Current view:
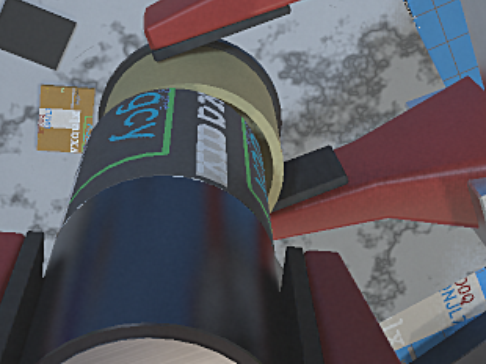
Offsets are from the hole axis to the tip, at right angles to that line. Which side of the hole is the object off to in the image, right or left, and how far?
Left, 2.9 mm
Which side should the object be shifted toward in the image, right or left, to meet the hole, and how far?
Right, 2.9 mm
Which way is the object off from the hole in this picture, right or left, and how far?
Left, 2.9 mm
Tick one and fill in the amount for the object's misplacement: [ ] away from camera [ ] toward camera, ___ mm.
Toward camera, 5.4 mm
